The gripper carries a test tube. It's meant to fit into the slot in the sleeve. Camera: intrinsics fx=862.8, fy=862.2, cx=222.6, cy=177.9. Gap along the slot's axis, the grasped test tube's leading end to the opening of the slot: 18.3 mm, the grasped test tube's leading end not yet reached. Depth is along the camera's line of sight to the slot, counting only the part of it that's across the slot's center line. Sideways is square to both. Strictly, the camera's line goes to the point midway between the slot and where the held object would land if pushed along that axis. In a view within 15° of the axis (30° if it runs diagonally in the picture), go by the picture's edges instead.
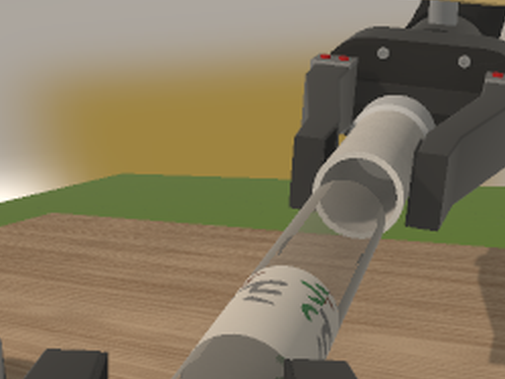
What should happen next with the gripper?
It's lined up and straight, so push it straight in.
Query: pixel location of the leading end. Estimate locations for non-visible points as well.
[345, 217]
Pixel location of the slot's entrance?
[357, 195]
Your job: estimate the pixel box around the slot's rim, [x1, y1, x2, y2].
[319, 157, 397, 232]
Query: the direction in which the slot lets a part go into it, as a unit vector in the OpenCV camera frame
[0.32, -0.28, 0.90]
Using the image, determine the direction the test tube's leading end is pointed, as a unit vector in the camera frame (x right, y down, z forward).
[0.32, -0.28, 0.90]
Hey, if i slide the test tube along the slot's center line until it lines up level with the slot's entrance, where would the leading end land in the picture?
[358, 196]
